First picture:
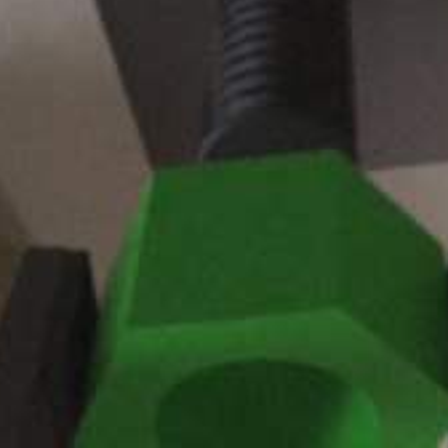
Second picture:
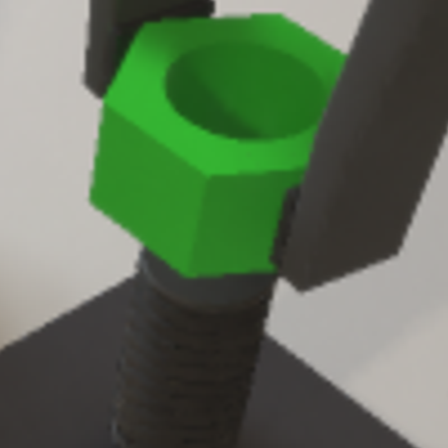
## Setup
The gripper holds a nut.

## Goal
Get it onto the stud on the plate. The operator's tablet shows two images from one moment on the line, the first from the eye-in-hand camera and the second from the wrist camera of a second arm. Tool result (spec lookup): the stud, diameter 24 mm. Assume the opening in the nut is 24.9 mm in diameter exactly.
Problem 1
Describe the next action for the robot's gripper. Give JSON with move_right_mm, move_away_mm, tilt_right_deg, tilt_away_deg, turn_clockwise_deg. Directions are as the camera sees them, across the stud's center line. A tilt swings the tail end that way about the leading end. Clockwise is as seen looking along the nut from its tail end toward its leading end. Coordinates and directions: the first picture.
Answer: {"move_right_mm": 0.2, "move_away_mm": 0.0, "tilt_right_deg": 0, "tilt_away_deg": 0, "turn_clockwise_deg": 0}
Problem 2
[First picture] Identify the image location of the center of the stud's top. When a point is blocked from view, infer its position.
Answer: [277, 171]
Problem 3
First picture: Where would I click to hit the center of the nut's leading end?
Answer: [272, 261]
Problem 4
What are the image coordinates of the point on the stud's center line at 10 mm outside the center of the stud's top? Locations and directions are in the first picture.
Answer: [275, 232]
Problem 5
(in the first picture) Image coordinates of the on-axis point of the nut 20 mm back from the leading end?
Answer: [266, 423]
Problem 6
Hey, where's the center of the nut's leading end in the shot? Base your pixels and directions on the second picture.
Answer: [222, 192]
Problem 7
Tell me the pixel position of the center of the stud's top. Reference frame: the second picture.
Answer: [209, 259]
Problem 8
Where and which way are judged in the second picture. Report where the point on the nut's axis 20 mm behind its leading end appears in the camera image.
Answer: [244, 92]
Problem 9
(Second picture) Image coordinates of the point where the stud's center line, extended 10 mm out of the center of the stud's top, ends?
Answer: [219, 213]
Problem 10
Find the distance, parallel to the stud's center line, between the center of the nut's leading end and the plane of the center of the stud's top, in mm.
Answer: 14.2 mm
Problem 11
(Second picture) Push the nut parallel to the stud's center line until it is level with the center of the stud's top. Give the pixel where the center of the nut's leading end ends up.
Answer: [208, 258]
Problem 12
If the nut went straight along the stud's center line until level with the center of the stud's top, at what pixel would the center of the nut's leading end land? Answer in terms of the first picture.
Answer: [275, 171]
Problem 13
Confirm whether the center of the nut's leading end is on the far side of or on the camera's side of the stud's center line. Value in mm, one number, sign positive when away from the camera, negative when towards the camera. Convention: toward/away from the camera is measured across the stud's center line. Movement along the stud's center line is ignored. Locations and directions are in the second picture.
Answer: 0.2
